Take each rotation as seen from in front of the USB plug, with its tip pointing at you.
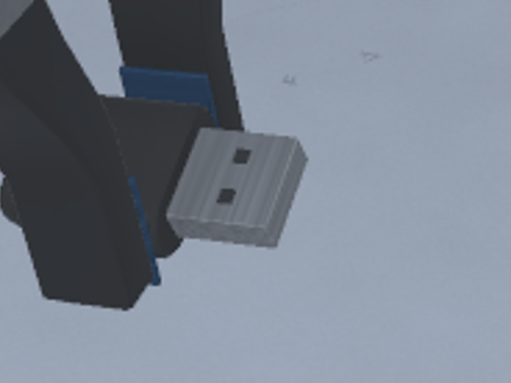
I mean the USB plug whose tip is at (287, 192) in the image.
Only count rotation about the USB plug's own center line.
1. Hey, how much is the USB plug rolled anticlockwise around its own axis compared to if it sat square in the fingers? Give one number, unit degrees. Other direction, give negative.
19
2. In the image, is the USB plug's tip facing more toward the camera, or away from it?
Toward
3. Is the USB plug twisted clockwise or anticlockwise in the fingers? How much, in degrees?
19° anticlockwise
